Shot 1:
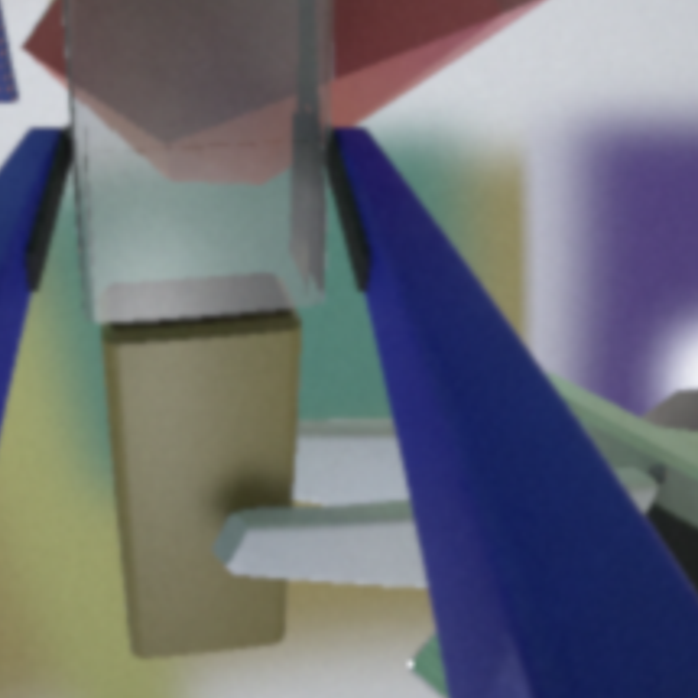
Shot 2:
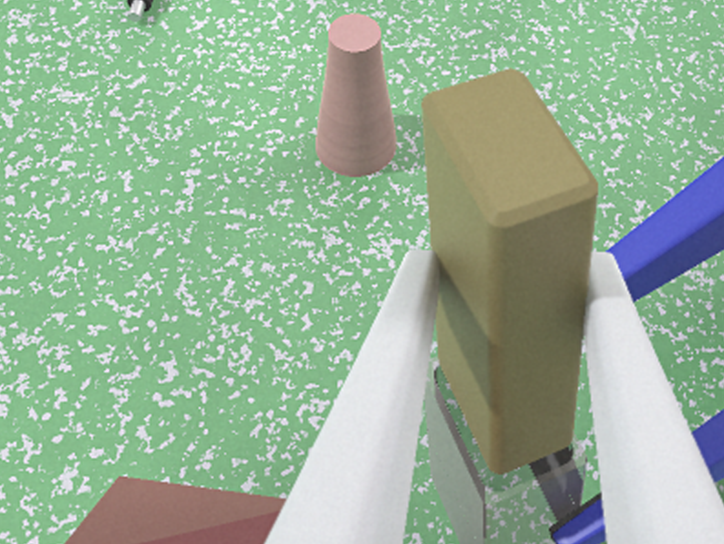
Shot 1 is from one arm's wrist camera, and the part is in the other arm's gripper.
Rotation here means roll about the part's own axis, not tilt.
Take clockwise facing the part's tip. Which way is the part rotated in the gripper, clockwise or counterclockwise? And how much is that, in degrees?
25° clockwise
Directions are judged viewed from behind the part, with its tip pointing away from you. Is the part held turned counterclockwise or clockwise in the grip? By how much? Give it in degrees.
25° counterclockwise
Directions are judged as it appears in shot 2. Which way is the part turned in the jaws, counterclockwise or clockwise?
counterclockwise
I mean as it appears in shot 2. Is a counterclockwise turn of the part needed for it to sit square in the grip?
no
